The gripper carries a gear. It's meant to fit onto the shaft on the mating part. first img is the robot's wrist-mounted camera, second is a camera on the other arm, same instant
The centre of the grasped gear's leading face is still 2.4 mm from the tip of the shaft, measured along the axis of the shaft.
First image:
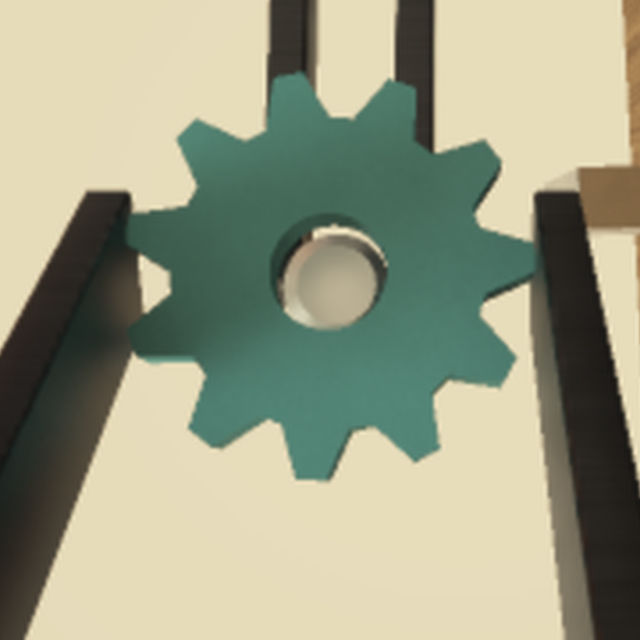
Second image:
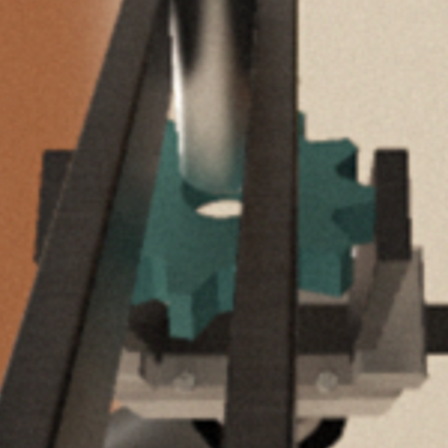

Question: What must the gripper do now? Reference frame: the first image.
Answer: It's lined up and straight, so guide it straight on.
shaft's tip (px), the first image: [336, 284]
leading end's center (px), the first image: [333, 281]
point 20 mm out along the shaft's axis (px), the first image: [322, 256]
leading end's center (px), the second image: [224, 187]
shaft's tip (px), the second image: [224, 174]
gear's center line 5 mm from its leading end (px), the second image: [225, 213]
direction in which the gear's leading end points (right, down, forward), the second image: [0.01, -0.86, -0.51]
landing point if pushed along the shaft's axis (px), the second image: [223, 174]
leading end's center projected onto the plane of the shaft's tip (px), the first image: [335, 284]
